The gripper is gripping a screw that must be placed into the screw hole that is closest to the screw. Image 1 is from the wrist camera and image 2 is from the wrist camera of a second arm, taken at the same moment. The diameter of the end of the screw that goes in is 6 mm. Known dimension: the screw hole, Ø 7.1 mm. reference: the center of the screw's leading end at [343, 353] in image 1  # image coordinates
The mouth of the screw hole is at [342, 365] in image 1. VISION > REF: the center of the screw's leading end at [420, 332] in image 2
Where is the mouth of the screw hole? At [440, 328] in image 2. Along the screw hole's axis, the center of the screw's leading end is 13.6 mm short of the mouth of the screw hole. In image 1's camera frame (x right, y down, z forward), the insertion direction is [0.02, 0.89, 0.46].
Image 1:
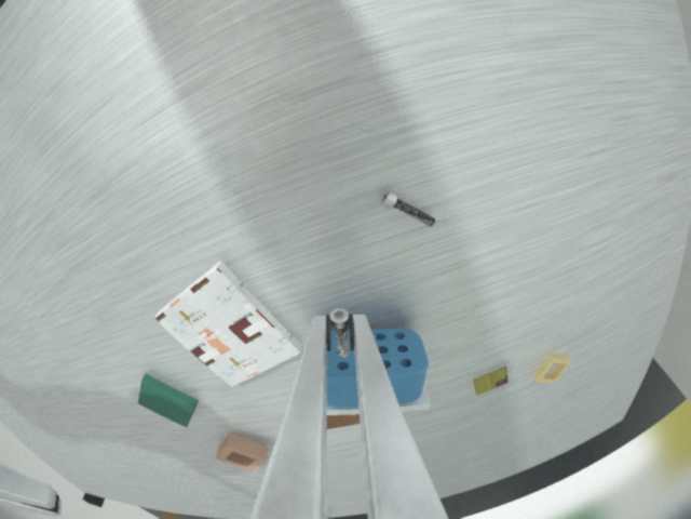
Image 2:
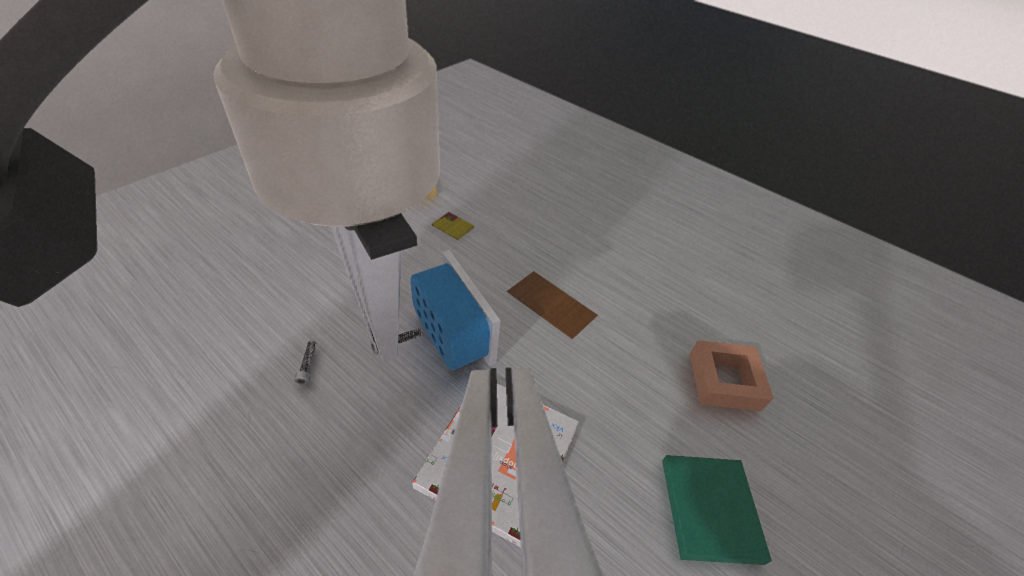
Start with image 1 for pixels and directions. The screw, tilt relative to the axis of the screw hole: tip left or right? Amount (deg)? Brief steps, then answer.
Tip at [343, 353]
30 mm back along its center line: [339, 317]
If it were straight, that would be at [342, 309]
The difference has a component of 3.4 px left
At about 2.04 px/mm, that's 3.4 / 2.04 = 1.7 mm
Its rear end leans asin(1.7 / 30) = 3° that way, so its tip points right
=> right, 3°
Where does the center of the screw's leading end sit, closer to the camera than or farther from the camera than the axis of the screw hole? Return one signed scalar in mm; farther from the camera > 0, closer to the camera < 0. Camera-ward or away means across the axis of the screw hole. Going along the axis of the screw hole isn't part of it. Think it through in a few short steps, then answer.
Image 1: tip at [343, 353], screw hole at [342, 365]
Image 2: tip at [420, 332], screw hole at [440, 328]
Let g be the gap along the axis, d the offset away from image 1's camera, and s the offset to the right in image 1
s ≈ 0.7 mm
In image 1 it looks 7.0 mm out along the axis: 0.69 g + 0.72 d = 7.0
In image 2 it looks 12.7 mm out along the axis: 0.97 g + 0.2 d + 0.14 s = 12.7
Solving: g = 13.7 mm, d = -3.4 mm
=> -3.4
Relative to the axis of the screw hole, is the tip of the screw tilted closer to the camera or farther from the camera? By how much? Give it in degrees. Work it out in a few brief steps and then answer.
Tip at [343, 353]
30 mm back along its center line: [339, 317]
If it were straight, that would be at [342, 309]
The difference has a component of 6.3 px closer to the camera
At about 1.22 px/mm, that's 6.3 / 1.22 = 5.2 mm
Its rear end leans asin(5.2 / 30) = 10° that way, so its tip points farther from the camera
=> farther, 10°
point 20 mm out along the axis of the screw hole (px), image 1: [342, 340]
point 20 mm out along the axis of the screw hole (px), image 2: [411, 339]
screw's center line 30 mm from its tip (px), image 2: [376, 346]
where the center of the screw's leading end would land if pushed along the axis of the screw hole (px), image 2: [439, 324]
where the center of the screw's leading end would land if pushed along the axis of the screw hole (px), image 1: [344, 369]
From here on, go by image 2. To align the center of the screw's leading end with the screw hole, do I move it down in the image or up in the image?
down
